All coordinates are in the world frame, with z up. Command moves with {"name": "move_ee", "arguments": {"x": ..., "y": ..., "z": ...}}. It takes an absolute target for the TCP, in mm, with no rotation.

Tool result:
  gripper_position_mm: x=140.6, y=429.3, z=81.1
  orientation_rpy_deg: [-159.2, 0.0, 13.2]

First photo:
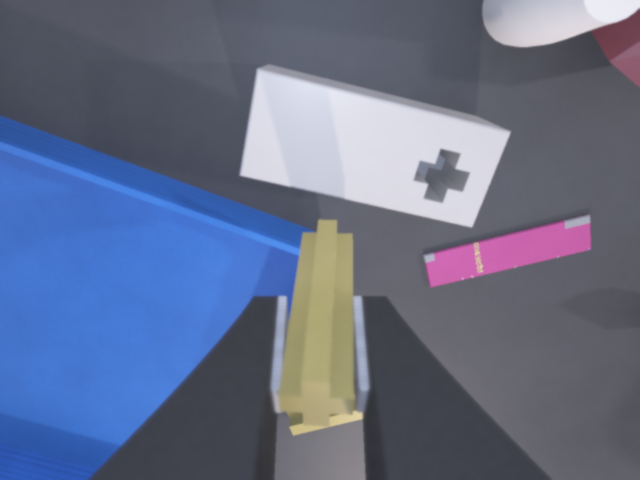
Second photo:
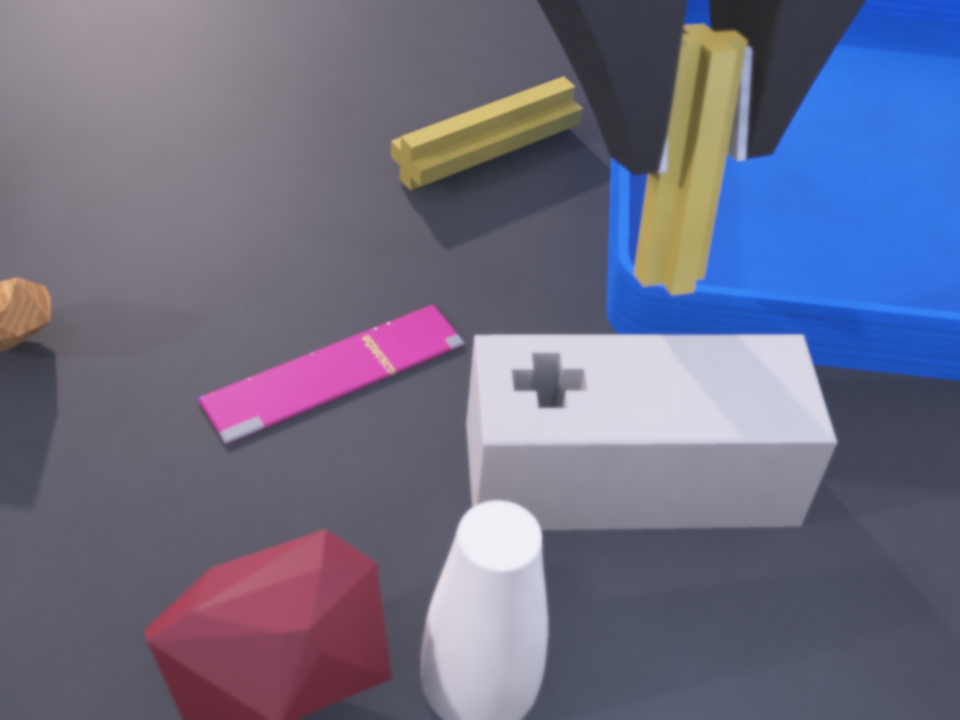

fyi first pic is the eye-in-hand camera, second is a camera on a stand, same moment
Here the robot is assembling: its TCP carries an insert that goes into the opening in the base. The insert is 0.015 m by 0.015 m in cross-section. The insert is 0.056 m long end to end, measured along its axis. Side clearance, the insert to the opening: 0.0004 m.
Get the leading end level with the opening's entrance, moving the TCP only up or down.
{"name": "move_ee", "arguments": {"x": 140.6, "y": 429.3, "z": 75.3}}
